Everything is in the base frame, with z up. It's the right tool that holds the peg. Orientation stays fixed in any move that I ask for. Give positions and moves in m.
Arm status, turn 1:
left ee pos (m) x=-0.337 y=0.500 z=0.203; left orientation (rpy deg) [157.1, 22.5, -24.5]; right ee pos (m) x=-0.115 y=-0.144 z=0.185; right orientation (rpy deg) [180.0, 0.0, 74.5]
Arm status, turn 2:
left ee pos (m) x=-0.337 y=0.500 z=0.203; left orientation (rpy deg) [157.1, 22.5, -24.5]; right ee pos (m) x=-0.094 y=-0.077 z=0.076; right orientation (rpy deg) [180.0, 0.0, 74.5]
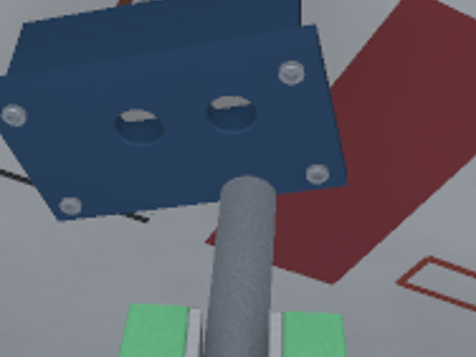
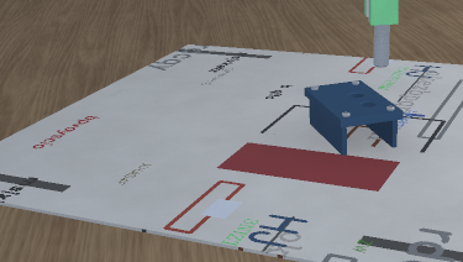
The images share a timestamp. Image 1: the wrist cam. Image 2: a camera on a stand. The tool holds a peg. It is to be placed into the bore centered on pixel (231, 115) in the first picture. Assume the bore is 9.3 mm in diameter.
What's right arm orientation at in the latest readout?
[180.0, 0.0, 74.5]
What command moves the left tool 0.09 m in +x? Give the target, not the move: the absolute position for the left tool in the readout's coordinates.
x=-0.247 y=0.500 z=0.203
